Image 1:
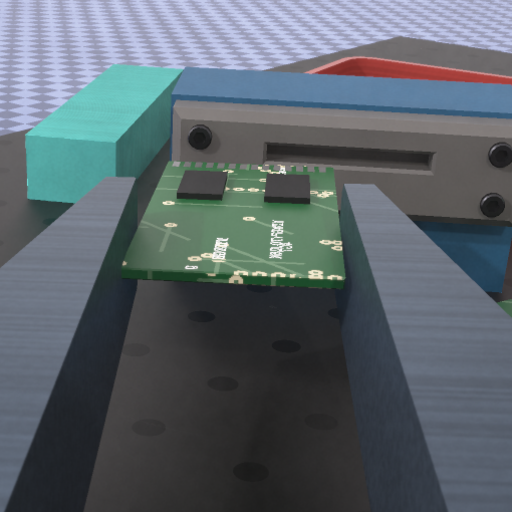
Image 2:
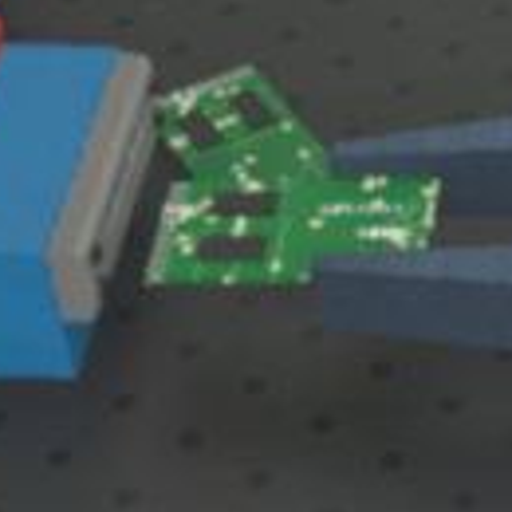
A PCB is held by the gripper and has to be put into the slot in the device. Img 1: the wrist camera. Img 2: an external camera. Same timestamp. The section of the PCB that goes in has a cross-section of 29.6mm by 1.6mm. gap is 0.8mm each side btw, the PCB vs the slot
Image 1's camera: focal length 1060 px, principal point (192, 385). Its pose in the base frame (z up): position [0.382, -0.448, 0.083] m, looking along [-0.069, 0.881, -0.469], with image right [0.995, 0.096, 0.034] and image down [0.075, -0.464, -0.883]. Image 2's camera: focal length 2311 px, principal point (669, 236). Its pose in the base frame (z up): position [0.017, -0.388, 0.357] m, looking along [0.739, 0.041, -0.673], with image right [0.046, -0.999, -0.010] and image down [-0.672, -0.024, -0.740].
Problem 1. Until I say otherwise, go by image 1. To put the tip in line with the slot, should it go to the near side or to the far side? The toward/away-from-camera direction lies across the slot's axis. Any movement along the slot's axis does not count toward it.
Far side
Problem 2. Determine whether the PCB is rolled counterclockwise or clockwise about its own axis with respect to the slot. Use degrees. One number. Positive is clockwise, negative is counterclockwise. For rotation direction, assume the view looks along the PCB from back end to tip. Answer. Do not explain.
-1
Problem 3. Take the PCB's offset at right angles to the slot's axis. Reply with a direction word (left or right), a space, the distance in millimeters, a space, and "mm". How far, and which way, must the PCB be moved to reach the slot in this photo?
right 18.1 mm
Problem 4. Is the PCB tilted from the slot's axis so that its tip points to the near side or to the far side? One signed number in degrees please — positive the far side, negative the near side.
2
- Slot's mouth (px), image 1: (348, 158)
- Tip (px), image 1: (250, 168)
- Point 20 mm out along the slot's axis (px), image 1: (352, 190)
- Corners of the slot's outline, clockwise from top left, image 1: (267, 145), (433, 155), (431, 171), (265, 161)
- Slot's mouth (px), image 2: (124, 174)
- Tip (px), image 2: (159, 230)
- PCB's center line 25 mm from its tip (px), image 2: (275, 229)
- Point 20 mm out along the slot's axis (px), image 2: (215, 176)
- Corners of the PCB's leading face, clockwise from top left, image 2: (172, 180), (174, 186), (145, 281), (144, 276)
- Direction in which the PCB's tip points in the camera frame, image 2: [-1.00, 0.00, 0.06]
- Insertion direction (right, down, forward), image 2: [-1.00, -0.02, 0.04]
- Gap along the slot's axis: 11.6 mm
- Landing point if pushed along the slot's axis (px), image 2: (105, 228)
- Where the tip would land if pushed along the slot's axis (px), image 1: (253, 150)
